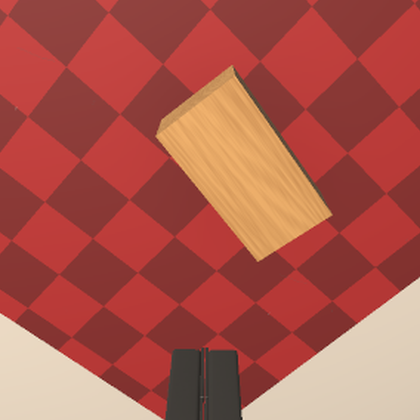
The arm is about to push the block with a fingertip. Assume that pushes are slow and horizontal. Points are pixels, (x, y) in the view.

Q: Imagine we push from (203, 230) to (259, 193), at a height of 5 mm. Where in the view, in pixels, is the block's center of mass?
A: (245, 166)

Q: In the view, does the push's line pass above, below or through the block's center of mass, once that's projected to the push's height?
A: Below it

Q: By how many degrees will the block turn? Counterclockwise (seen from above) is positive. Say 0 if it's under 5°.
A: 34
